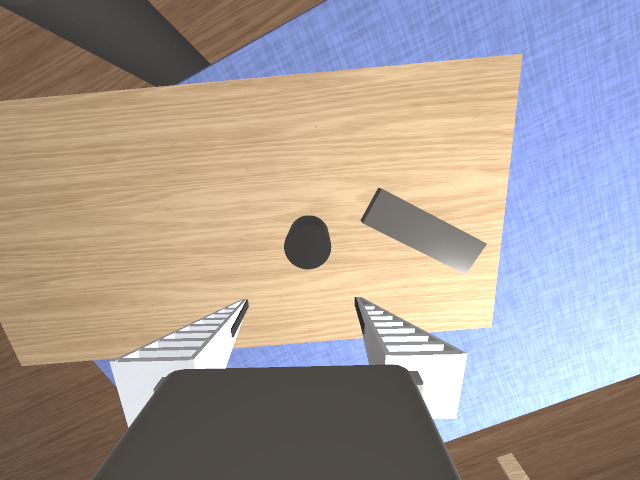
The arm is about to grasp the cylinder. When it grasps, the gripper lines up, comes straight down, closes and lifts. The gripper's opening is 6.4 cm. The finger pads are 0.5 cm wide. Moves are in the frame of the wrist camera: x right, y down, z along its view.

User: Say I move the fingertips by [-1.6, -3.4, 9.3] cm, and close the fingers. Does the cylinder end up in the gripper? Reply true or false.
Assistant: false

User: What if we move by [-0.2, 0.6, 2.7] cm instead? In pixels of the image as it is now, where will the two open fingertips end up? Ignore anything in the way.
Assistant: [256, 301] and [346, 299]

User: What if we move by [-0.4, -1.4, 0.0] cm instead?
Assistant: [242, 279] and [348, 277]

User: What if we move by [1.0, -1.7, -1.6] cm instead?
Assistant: [259, 278] and [377, 276]

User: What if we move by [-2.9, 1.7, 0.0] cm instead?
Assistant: [200, 331] and [306, 328]

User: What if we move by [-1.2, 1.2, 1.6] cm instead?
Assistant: [236, 315] and [332, 313]

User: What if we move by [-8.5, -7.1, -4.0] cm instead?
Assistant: [31, 164] and [176, 162]

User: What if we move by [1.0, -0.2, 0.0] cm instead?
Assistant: [265, 298] and [371, 296]

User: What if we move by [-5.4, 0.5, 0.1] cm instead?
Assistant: [160, 310] and [265, 308]
